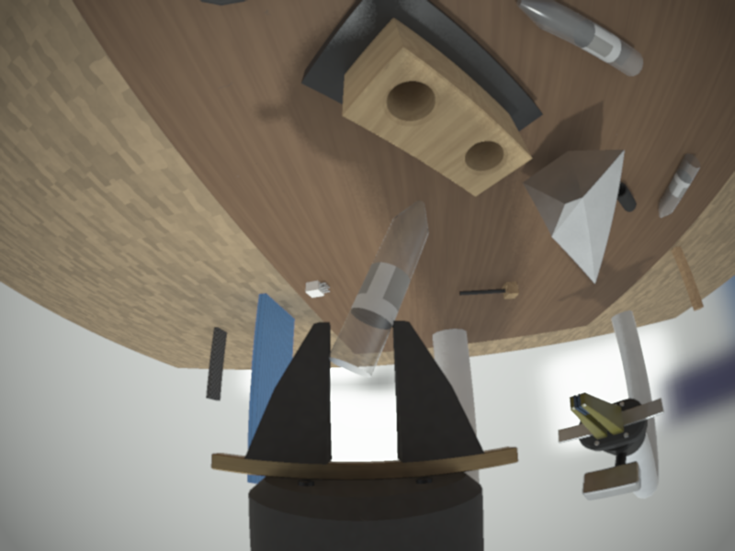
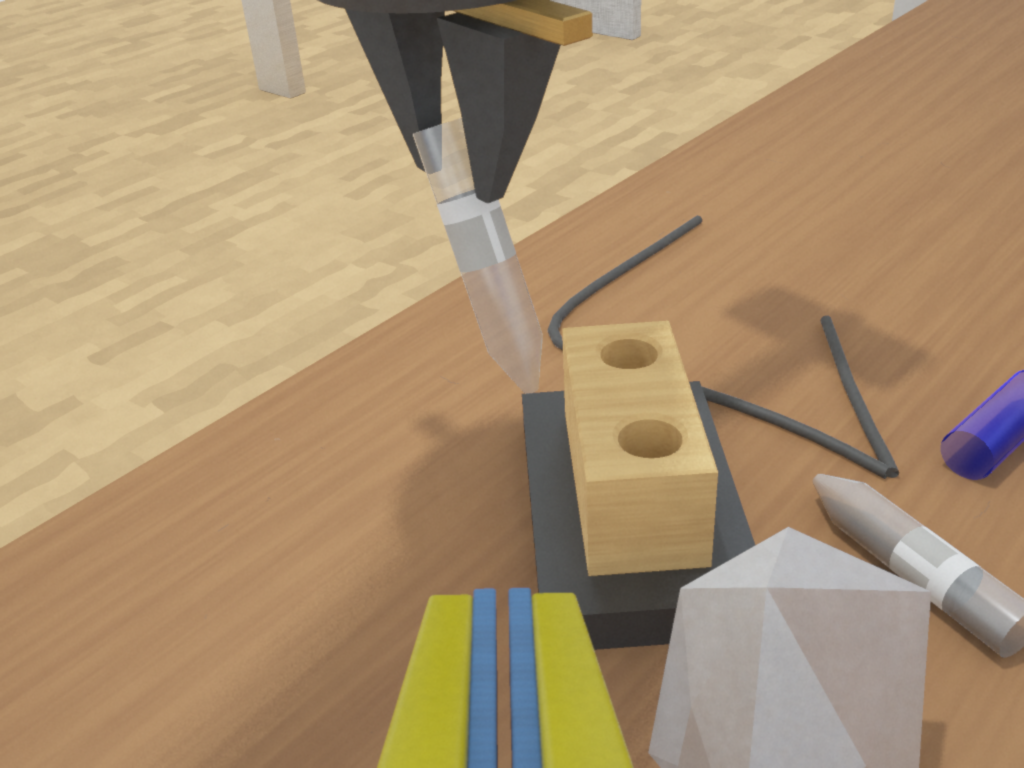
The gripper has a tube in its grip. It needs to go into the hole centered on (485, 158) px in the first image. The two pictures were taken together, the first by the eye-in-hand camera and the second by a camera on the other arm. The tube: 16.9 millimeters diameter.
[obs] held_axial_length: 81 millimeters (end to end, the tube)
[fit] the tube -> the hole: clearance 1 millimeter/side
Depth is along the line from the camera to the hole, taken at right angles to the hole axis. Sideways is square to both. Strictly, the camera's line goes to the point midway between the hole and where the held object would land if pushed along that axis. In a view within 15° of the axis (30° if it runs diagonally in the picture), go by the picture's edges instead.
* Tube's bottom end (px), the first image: x=420, y=203
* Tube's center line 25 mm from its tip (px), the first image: x=402, y=245
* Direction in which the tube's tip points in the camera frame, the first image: [0.38, -0.82, 0.42]
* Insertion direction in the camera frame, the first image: [-0.03, -0.88, 0.47]
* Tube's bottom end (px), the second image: x=531, y=391
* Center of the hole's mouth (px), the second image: x=650, y=434
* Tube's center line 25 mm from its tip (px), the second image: x=504, y=312
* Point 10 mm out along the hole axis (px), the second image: x=650, y=407
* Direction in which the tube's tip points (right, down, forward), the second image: [0.31, 0.92, 0.25]
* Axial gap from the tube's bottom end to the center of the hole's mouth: 10.5 mm
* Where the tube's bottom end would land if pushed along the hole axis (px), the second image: x=533, y=419
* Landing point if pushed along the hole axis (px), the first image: x=417, y=187
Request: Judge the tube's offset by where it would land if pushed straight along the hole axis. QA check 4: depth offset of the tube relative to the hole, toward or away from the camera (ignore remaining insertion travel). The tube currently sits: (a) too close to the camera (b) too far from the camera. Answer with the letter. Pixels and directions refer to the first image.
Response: b
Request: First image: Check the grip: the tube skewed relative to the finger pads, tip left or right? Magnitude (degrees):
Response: 24° right
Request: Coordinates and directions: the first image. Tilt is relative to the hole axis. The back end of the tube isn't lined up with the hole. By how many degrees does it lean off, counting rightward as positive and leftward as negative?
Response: -22°
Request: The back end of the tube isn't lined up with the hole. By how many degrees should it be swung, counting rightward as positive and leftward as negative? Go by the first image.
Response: +22°
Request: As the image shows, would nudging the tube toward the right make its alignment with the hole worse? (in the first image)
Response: No
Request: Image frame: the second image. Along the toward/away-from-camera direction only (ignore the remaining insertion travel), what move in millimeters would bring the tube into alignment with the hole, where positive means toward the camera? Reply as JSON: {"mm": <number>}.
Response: {"mm": 8.2}
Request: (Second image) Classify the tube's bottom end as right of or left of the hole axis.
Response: Left
